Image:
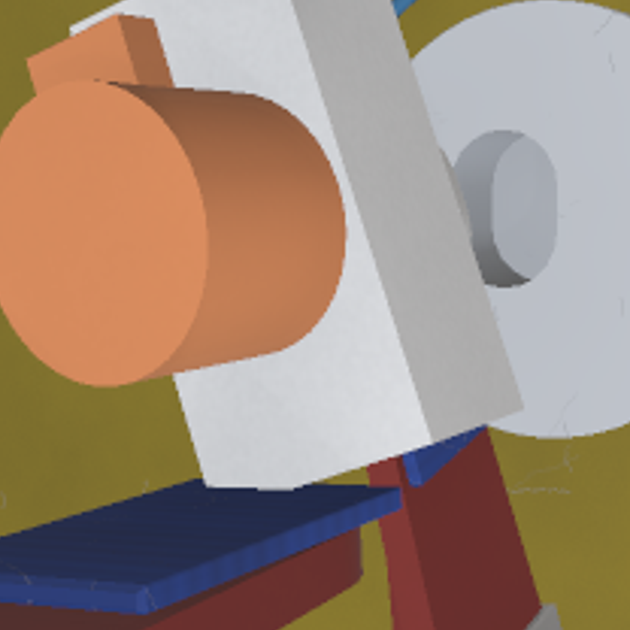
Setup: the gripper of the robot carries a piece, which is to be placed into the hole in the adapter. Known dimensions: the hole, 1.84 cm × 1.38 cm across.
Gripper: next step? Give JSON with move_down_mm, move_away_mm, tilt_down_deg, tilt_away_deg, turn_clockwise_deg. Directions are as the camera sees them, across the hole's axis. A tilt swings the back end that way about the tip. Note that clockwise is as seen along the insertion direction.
{"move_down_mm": 0.0, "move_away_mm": -0.3, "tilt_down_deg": 0, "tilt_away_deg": 1, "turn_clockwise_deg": 20}

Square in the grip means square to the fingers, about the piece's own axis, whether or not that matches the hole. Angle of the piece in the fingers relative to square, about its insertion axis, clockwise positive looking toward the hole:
-16.6°

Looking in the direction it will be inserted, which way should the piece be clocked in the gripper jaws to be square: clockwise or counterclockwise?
Clockwise

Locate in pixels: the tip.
[408, 213]

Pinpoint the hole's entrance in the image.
[502, 208]

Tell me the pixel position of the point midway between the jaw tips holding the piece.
[282, 222]

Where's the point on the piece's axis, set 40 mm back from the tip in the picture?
[172, 228]

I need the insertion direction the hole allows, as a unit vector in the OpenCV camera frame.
[0.43, -0.01, 0.90]

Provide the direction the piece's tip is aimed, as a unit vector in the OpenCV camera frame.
[0.42, -0.02, 0.91]

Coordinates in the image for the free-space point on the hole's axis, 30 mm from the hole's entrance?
[373, 215]

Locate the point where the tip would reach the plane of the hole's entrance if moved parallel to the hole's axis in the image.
[500, 209]
